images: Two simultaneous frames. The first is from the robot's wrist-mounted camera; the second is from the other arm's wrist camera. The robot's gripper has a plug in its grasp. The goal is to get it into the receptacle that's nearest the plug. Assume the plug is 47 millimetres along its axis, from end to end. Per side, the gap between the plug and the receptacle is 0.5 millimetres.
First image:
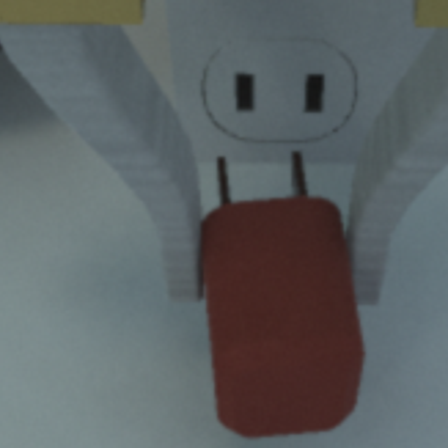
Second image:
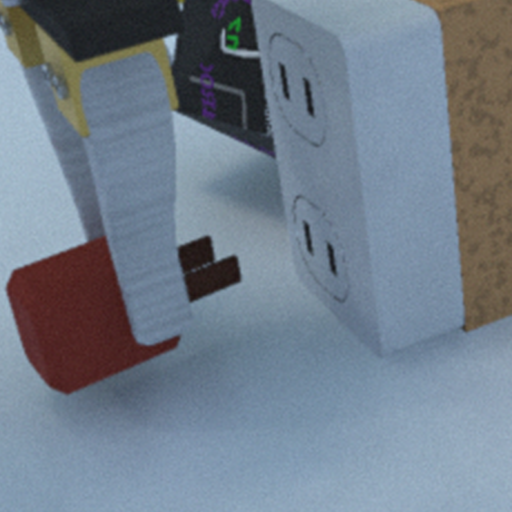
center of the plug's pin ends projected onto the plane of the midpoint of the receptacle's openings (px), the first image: (260, 75)
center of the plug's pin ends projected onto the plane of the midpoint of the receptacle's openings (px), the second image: (311, 228)
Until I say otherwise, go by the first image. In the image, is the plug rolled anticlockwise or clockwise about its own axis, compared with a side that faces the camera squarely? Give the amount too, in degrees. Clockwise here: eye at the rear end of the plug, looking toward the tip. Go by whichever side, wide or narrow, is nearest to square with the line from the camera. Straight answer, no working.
6° clockwise
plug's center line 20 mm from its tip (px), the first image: (271, 260)
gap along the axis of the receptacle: 21.3 mm
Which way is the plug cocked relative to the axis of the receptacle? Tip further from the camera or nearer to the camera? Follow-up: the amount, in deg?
0°
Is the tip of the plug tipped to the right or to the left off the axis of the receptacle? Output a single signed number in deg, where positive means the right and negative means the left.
-7
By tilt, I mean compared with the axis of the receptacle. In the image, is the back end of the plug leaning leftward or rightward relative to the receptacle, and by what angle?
Rightward, 7°
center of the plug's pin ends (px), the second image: (225, 257)
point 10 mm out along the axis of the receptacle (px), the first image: (278, 134)
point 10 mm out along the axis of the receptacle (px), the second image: (280, 261)
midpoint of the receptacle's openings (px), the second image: (319, 248)
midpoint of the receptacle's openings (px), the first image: (279, 93)
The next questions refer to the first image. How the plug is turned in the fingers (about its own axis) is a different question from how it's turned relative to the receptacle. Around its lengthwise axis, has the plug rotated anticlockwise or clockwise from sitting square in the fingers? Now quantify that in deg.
0°
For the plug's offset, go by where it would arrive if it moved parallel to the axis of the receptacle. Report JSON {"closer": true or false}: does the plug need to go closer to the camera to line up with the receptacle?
{"closer": false}
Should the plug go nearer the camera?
No
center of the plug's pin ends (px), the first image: (258, 166)
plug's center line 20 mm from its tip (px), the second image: (145, 289)
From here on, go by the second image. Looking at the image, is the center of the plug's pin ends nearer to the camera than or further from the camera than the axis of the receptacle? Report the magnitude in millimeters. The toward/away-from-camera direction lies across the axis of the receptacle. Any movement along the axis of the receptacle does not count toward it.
1.2 mm further
